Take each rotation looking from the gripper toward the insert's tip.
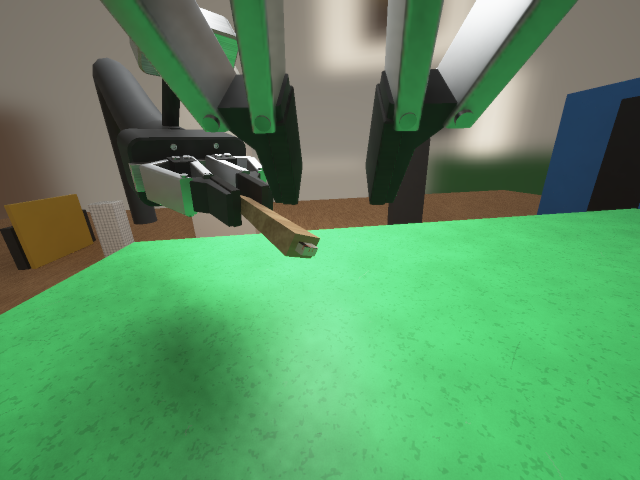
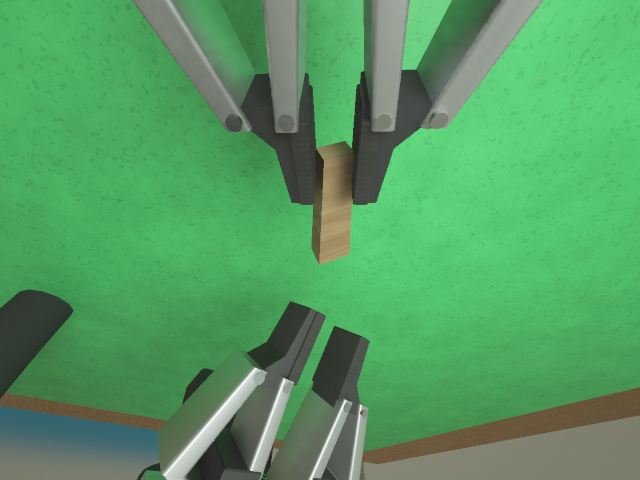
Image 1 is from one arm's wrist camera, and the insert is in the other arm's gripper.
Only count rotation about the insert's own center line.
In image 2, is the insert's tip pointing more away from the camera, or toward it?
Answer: away
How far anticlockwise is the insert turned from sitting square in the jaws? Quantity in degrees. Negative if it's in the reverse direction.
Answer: 24
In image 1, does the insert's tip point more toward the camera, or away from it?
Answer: toward
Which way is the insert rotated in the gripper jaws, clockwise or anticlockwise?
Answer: anticlockwise
